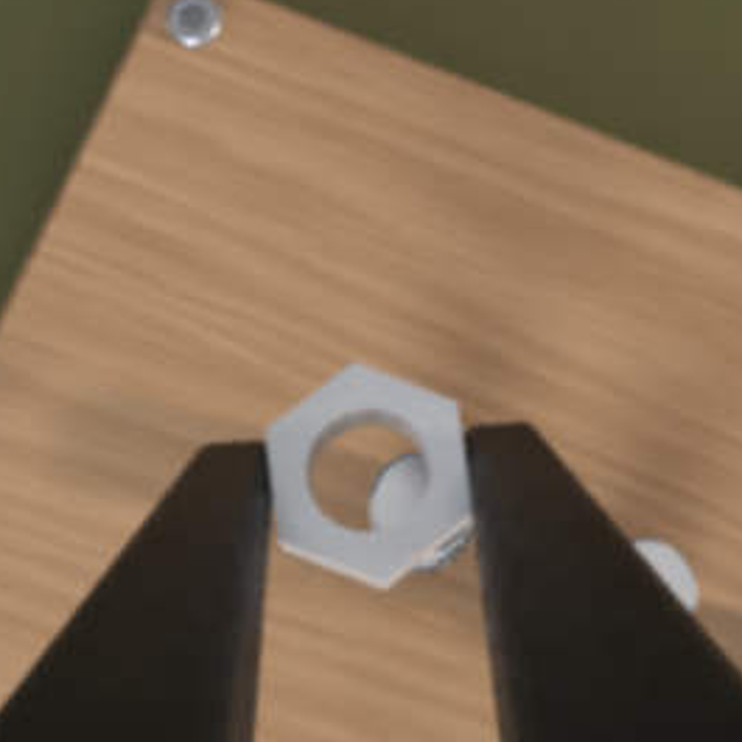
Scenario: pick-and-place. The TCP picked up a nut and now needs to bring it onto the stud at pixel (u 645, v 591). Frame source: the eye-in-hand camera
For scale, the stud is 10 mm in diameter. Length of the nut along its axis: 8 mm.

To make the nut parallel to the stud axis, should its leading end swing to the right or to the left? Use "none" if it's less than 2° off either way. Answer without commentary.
none
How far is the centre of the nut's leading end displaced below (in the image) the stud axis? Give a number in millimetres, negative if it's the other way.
-9
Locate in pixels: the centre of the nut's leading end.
(371, 484)
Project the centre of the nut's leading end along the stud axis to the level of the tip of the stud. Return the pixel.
(373, 493)
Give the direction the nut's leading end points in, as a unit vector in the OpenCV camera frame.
[-0.09, 0.26, 0.96]
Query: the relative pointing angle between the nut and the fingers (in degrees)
31°
